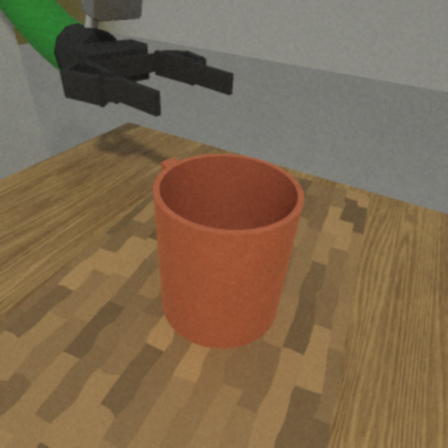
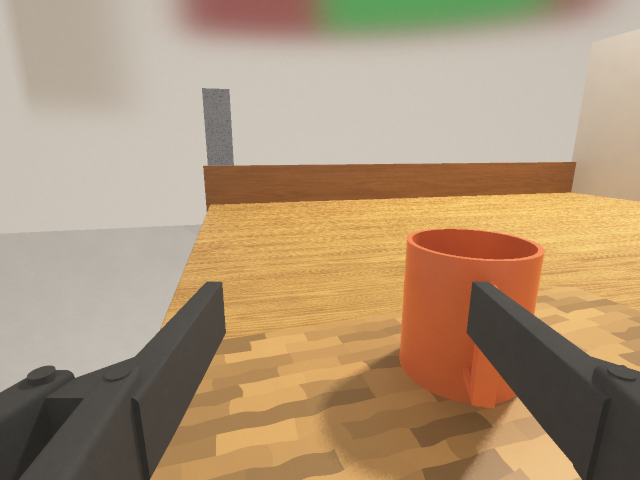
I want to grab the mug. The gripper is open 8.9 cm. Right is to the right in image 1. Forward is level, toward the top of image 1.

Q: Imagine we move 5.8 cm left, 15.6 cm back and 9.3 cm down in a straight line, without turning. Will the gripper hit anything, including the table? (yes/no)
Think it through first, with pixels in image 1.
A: Path of the gripper's tip: (197, 93) to (102, 287)
Height above the table: 10.4 cm to 1.0 cm
After 15.0 cm, the body of the gripper hits the table at (33, 187).
Answer: yes
